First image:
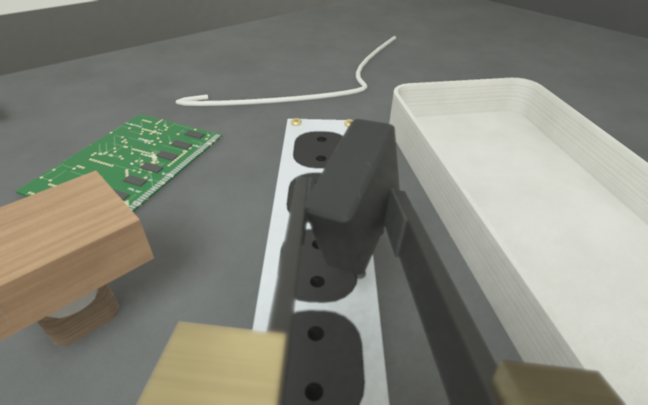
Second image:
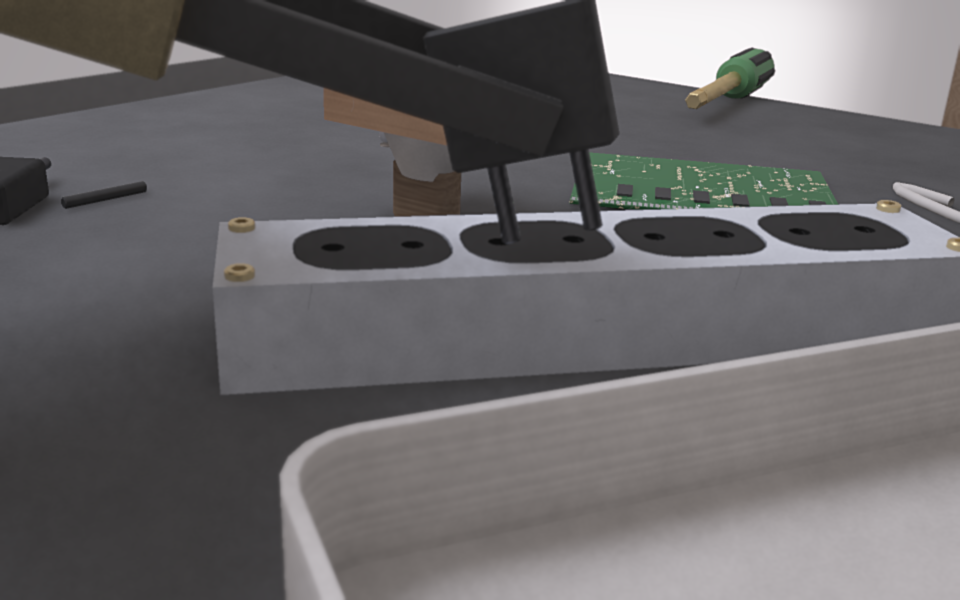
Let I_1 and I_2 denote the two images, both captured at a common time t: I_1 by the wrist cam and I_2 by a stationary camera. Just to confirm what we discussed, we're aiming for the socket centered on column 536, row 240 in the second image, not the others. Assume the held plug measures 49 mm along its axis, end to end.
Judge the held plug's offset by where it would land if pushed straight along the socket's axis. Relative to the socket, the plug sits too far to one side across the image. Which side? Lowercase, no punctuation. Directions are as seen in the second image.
right
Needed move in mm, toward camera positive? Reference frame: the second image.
-18.9 mm
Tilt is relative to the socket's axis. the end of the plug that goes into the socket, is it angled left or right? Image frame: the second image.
right
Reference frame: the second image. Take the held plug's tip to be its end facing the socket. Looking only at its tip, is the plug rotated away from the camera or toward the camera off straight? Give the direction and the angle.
Toward the camera, 9°
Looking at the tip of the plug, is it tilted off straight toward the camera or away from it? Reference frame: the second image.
Toward
